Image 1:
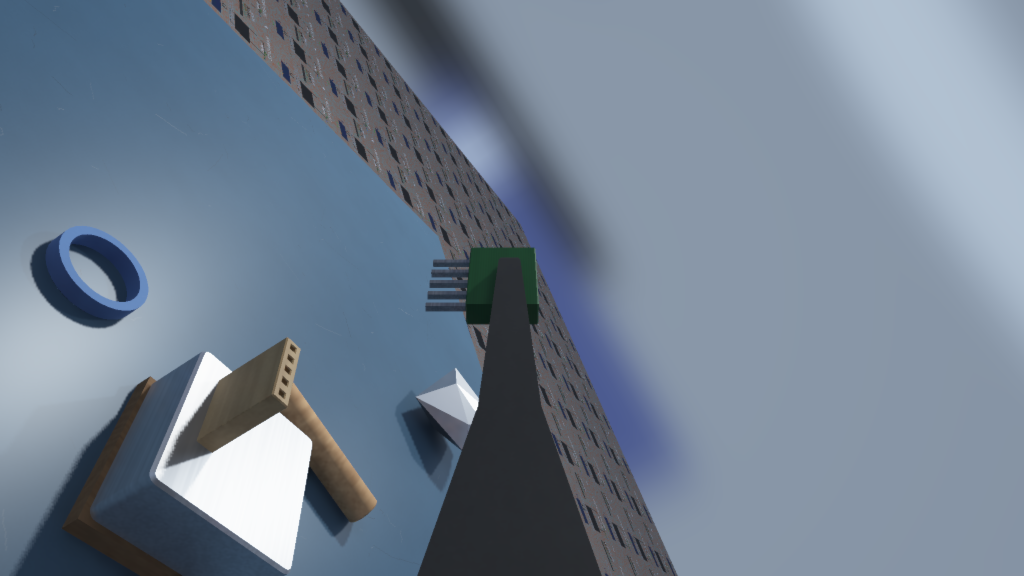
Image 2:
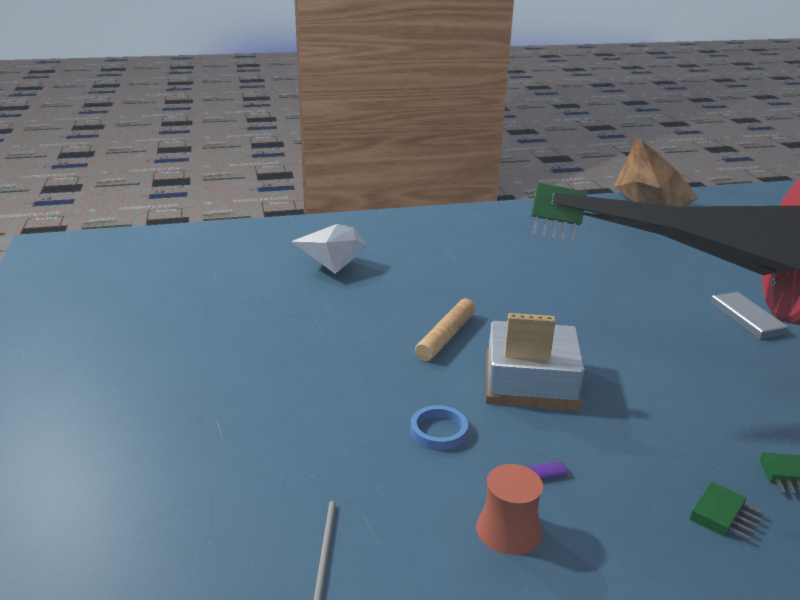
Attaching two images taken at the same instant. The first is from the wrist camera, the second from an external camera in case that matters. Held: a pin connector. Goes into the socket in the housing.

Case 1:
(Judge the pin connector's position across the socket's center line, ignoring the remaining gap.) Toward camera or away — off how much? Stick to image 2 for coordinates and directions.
1.7 mm toward the camera.

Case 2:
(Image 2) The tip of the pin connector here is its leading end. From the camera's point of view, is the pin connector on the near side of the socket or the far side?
The near side.

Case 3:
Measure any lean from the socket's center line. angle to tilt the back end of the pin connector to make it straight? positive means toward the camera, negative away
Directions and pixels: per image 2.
+32.6°

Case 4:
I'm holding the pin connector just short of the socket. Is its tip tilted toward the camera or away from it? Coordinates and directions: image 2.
Toward the camera.

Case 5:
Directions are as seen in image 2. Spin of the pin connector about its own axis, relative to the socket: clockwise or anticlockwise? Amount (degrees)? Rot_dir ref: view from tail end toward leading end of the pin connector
Anticlockwise, 0.2°

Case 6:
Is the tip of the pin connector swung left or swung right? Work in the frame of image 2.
It's swung left.

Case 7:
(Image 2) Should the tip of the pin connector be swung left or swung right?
It should be swung right.
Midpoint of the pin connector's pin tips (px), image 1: (429, 284)
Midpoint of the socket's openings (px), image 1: (288, 370)
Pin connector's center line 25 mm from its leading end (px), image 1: (526, 284)
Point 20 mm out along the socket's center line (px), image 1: (344, 334)
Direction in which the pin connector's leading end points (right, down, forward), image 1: [-1.00, 0.00, 0.00]
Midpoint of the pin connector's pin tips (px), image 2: (552, 238)
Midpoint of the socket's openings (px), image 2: (531, 316)
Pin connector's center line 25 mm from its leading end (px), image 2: (561, 192)
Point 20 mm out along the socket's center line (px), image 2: (535, 285)
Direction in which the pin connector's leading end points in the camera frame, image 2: [-0.19, 0.98, -0.04]
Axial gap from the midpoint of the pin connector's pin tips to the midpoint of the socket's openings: 50.0 mm
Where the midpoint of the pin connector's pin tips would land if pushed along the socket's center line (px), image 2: (542, 319)
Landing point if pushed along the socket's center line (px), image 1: (278, 377)
